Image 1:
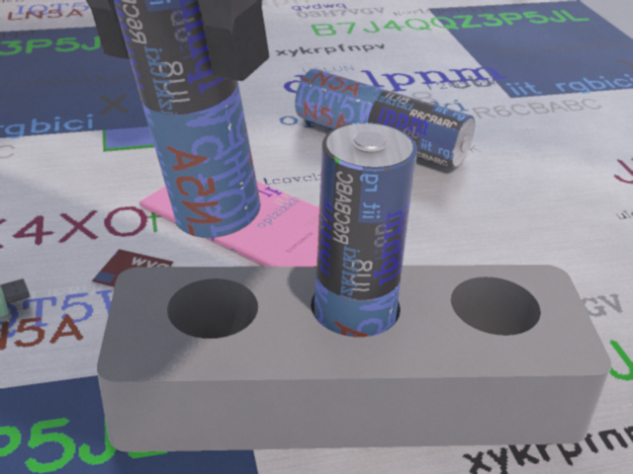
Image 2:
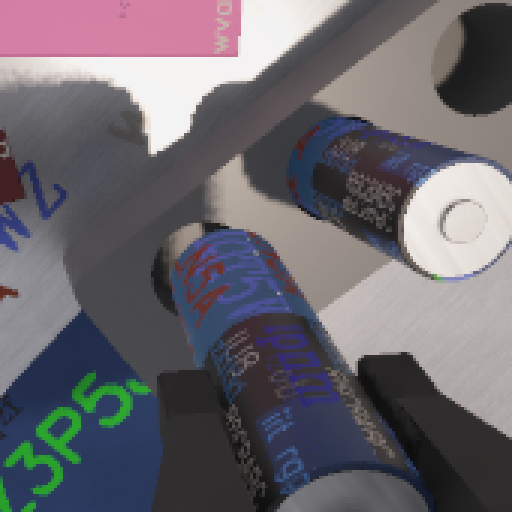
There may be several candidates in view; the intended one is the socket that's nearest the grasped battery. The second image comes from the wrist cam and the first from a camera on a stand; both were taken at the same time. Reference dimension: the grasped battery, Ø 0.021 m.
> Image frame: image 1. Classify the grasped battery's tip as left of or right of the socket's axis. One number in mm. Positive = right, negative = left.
2.4
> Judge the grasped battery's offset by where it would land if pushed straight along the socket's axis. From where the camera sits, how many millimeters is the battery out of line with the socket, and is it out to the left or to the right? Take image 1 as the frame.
2.4 mm, to the right
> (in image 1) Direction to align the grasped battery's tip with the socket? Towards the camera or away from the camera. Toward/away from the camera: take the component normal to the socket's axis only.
towards
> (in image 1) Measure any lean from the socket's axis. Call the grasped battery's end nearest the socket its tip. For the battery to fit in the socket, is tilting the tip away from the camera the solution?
No
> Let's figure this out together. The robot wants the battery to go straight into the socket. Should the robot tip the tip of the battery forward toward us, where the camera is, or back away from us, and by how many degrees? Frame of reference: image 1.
Forward toward us, 3 degrees.
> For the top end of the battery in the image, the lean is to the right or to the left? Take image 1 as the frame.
left
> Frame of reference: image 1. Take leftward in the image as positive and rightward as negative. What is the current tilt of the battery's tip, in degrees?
-8°
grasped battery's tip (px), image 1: x=218, y=210
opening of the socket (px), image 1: x=212, y=307
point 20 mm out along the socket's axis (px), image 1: x=209, y=244
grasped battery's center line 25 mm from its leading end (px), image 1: x=197, y=122
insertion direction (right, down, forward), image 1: [-0.03, 0.81, 0.59]
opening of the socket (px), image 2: x=202, y=272
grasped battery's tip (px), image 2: x=225, y=278
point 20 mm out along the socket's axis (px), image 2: x=228, y=301
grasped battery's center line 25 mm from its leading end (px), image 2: x=256, y=343
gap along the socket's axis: 25.1 mm
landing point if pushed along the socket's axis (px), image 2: x=192, y=244
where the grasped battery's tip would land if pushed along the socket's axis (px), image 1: x=221, y=290
